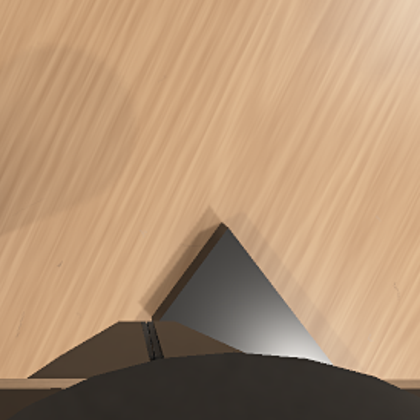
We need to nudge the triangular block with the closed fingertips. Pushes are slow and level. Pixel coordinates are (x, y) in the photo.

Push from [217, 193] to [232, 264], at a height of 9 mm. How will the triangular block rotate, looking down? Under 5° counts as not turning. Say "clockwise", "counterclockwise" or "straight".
straight
